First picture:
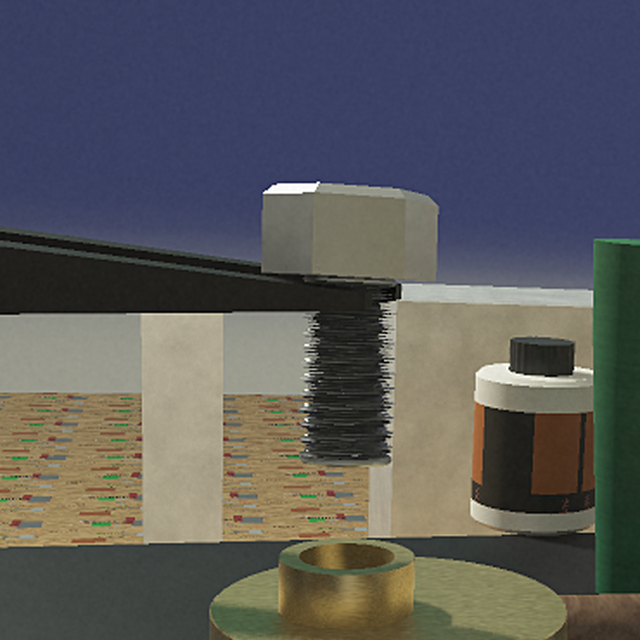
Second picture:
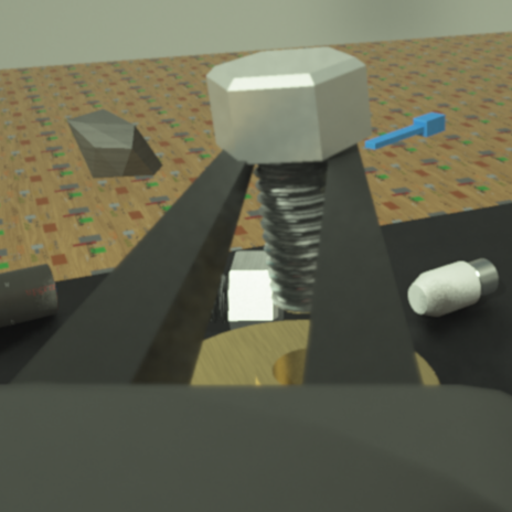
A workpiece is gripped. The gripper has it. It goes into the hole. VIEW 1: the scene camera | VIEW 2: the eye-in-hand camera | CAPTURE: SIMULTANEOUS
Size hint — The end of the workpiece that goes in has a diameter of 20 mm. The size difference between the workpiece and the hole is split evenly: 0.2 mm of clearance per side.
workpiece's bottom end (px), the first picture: (346, 462)
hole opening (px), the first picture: (347, 555)
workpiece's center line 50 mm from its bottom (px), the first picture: (351, 225)
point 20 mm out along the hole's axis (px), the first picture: (349, 465)
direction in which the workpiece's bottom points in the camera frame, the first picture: [-0.05, 0.99, 0.10]
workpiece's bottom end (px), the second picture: (311, 294)
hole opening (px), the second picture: (313, 368)
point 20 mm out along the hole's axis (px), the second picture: (312, 295)
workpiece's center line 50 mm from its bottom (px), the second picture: (287, 93)
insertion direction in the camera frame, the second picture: [0.00, 0.96, 0.28]
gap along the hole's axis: 20.6 mm
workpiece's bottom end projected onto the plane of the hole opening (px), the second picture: (312, 370)
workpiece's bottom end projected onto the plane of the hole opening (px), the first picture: (344, 555)
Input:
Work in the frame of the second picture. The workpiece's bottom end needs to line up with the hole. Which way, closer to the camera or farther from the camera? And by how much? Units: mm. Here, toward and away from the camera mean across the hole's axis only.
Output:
farther, 0.8 mm
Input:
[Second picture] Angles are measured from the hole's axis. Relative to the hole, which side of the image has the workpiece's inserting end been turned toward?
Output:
Right
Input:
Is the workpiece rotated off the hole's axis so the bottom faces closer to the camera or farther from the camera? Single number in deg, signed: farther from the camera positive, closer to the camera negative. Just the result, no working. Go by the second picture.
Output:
1
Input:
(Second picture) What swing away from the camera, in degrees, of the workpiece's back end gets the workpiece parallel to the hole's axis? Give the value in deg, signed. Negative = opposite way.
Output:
1
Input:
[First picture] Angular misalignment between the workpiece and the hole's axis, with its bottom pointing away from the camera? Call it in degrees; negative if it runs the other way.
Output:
-5
